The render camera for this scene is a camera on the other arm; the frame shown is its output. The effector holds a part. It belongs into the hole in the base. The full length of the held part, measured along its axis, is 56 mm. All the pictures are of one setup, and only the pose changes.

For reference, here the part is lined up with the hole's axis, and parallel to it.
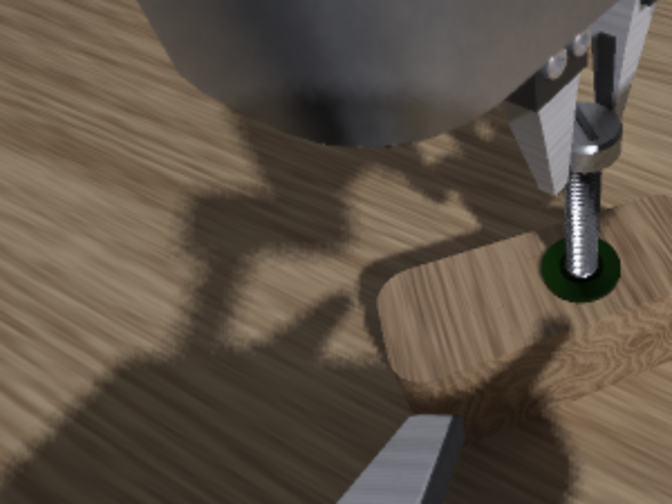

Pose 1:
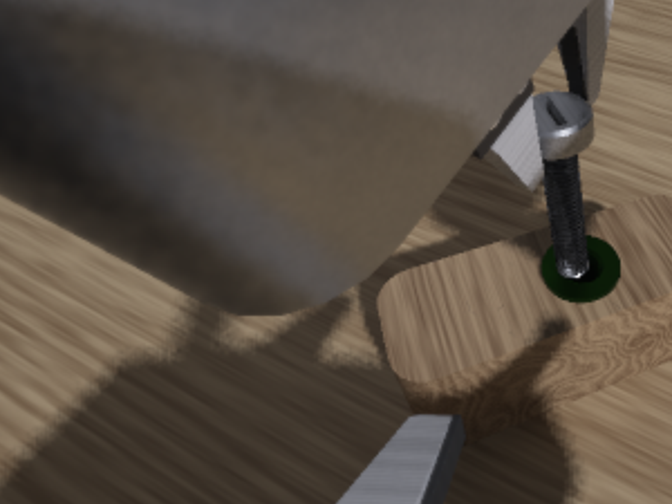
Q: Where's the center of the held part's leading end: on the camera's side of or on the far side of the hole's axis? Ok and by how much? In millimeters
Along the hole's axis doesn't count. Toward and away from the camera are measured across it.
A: 2.3 mm to the camera's side

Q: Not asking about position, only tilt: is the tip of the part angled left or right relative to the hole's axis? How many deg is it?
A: 5° right

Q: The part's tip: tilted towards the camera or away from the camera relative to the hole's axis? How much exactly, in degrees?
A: 4° towards

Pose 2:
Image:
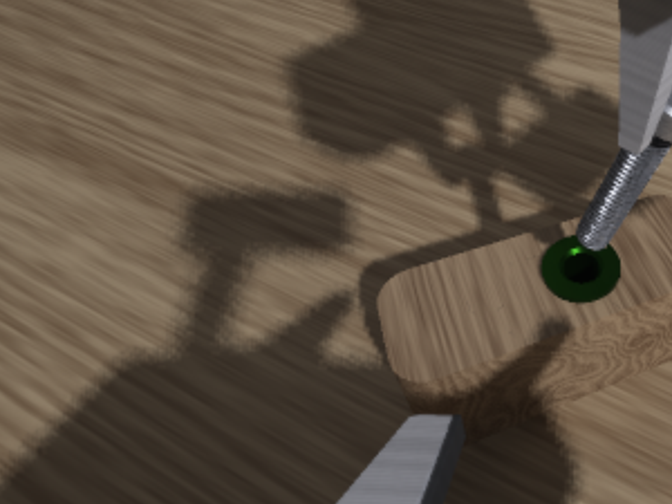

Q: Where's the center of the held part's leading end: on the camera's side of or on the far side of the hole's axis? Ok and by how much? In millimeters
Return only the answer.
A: 6.6 mm to the camera's side

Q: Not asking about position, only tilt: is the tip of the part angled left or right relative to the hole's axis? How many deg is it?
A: 18° left

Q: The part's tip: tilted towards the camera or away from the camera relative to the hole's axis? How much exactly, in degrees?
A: 4° away

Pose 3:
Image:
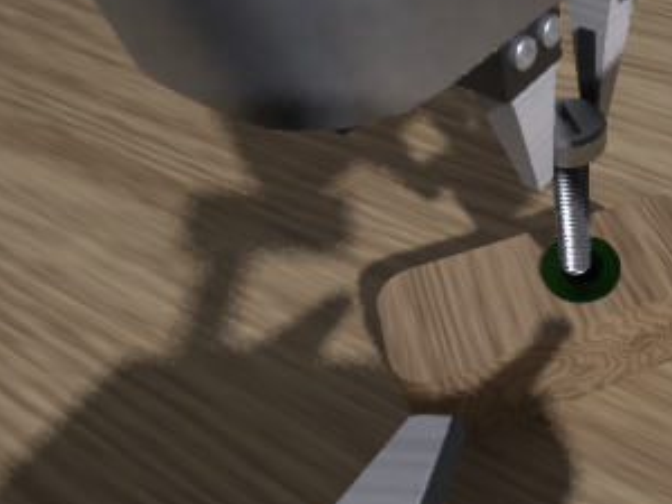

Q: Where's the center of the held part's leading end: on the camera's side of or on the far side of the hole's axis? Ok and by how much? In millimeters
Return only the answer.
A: 0.9 mm to the far side

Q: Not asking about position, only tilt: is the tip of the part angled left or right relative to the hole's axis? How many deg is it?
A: 2° right

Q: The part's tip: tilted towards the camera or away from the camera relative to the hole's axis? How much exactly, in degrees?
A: 1° towards

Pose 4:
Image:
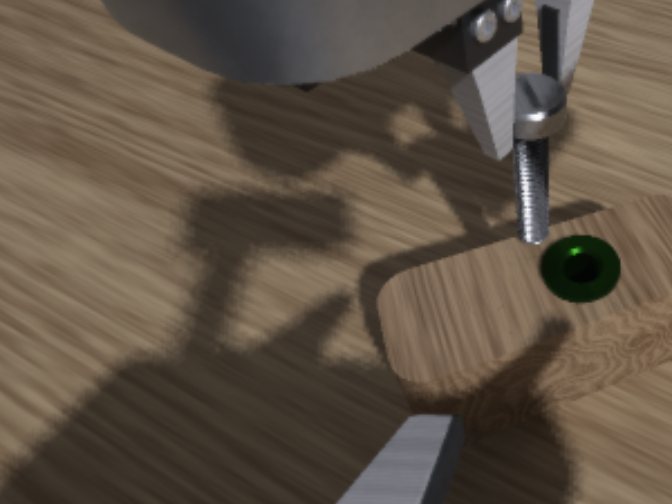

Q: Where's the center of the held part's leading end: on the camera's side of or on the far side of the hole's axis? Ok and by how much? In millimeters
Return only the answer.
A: 13.4 mm to the far side

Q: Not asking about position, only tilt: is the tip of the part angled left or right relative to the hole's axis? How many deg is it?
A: 2° left

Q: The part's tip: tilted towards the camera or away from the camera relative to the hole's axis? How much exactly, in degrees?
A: 1° away

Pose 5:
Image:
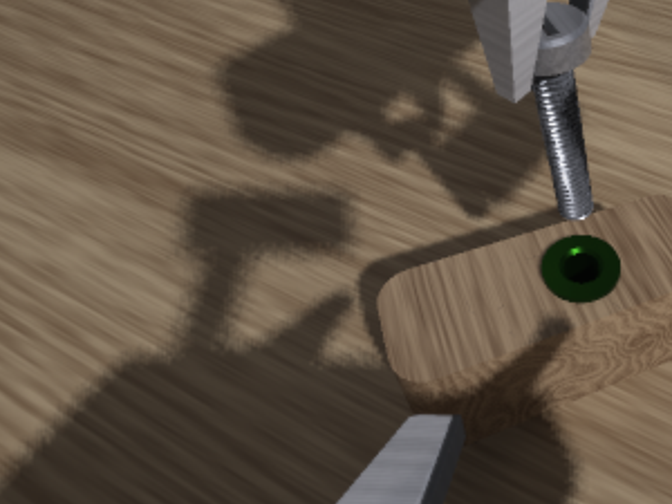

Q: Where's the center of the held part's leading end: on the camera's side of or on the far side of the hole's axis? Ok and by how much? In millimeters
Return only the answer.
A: 0.4 mm to the camera's side

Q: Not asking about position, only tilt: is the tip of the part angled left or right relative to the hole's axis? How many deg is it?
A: 7° right

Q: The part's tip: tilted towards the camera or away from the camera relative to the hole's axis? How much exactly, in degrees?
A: 2° towards
